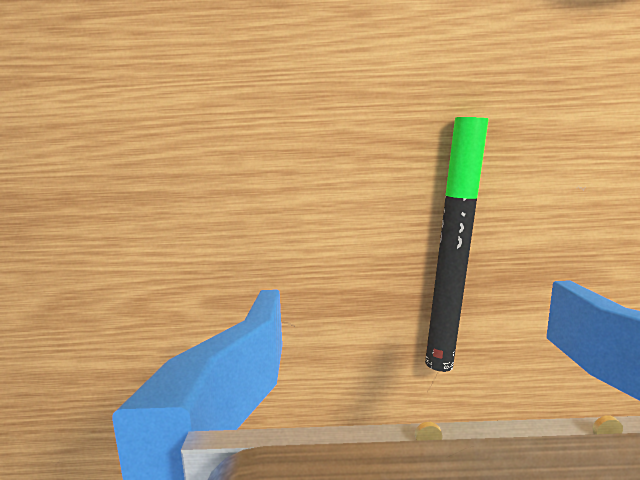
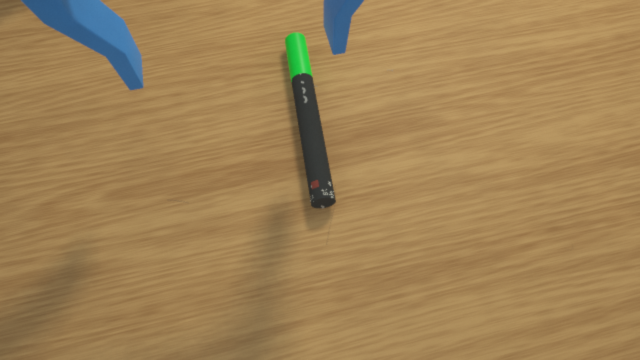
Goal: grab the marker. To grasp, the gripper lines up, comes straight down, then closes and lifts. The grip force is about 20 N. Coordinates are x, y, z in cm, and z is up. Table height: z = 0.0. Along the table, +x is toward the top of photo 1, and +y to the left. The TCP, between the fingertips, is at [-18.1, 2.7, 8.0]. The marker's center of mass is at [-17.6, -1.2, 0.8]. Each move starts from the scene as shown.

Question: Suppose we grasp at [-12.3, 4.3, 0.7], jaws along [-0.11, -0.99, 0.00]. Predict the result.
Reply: A finger hits the marker on the way in.

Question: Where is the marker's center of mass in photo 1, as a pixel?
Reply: [454, 249]

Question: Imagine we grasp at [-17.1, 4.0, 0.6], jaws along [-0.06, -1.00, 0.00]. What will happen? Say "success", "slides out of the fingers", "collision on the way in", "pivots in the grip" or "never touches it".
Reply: collision on the way in

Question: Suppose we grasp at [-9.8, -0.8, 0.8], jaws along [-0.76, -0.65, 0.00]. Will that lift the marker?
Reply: No.
